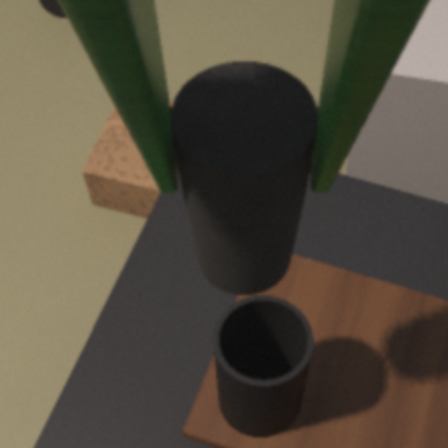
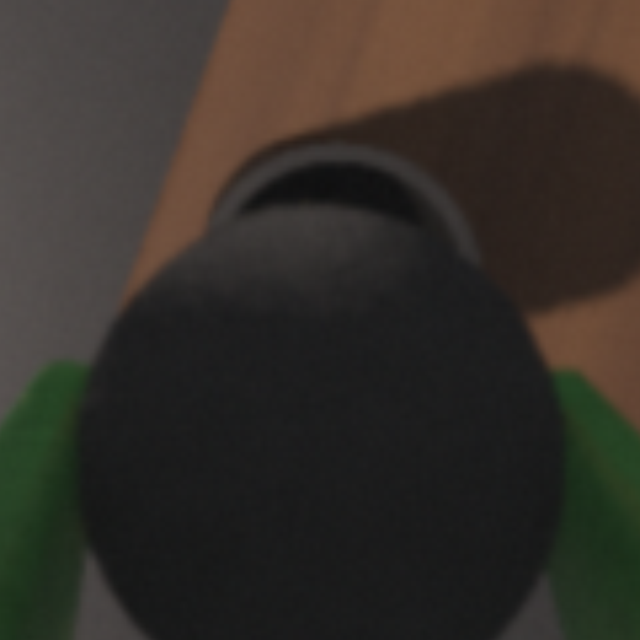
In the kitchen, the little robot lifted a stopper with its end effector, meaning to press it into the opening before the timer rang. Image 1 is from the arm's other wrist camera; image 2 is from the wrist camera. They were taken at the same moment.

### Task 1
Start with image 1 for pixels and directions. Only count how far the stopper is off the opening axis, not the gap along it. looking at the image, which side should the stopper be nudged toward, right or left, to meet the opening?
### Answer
right

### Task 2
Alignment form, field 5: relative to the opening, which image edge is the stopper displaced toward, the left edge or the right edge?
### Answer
Left edge

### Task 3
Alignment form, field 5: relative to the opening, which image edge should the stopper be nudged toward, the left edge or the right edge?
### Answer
Right edge
